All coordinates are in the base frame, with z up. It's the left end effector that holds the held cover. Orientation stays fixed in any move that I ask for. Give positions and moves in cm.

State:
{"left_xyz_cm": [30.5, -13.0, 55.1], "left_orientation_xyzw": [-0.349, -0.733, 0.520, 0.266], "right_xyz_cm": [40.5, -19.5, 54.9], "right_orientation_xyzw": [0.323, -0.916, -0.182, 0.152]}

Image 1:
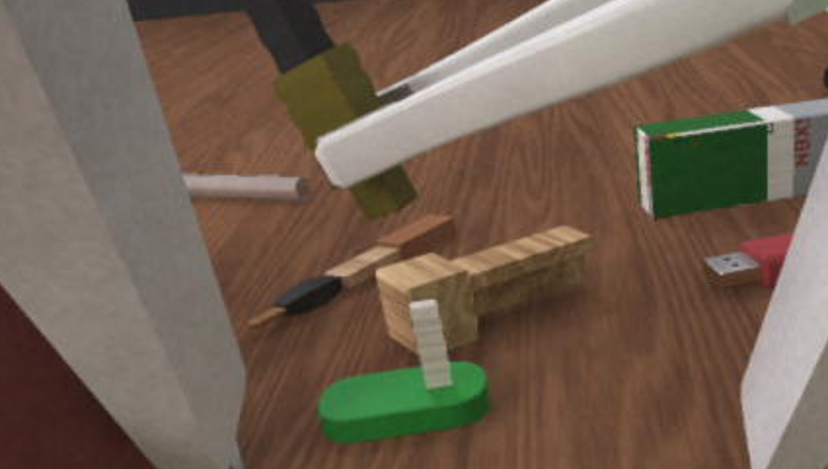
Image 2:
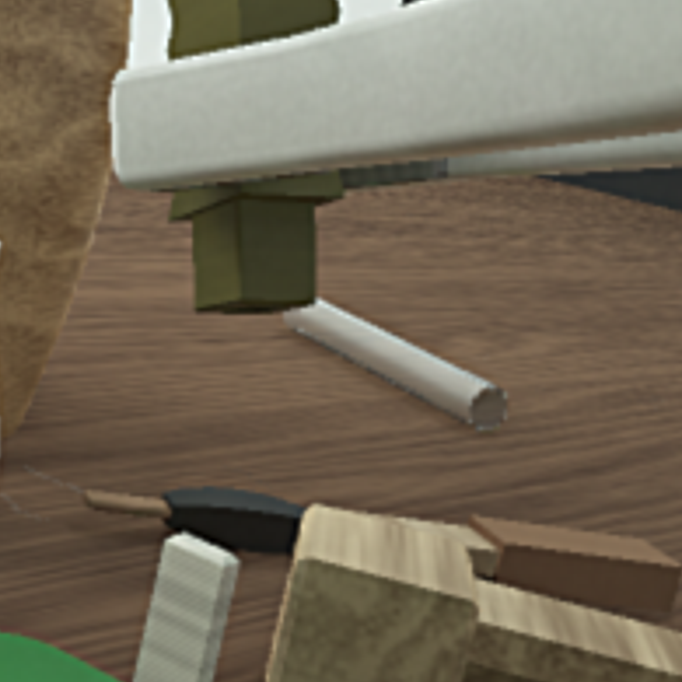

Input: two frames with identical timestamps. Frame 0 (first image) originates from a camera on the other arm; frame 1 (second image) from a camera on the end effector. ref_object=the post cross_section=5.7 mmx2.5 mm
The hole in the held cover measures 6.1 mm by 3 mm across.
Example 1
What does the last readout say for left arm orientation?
[-0.349, -0.733, 0.520, 0.266]
